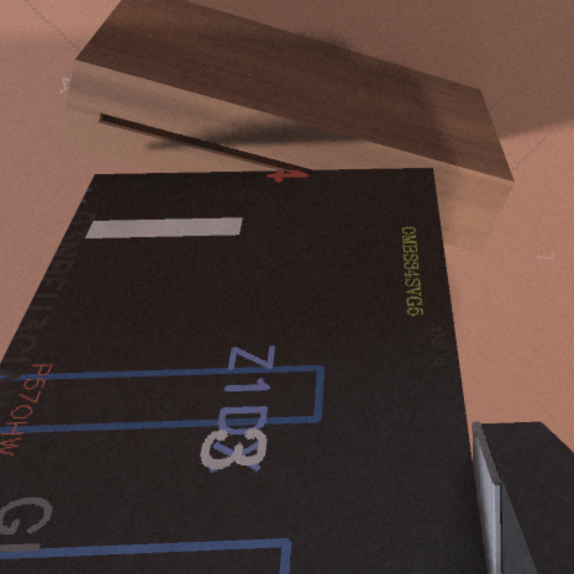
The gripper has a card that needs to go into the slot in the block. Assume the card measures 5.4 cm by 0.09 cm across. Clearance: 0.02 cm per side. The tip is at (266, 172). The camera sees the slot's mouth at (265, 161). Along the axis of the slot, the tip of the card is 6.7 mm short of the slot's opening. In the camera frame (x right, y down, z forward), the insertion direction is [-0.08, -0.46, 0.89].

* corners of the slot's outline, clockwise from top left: (108, 116), (412, 197), (409, 203), (107, 123)
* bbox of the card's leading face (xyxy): [103, 167, 424, 177]
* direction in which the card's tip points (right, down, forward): [-0.05, -0.52, 0.85]
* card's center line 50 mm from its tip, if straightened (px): (226, 409)
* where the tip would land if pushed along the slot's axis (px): (269, 152)
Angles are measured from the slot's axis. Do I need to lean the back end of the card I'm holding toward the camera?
Yes.
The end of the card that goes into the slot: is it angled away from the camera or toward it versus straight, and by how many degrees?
Toward the camera, 4°
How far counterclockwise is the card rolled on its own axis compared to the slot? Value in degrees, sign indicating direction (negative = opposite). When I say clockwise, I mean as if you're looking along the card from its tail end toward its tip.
19
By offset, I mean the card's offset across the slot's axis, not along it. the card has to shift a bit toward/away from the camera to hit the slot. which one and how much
away, 1.9 mm
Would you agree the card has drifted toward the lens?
Yes
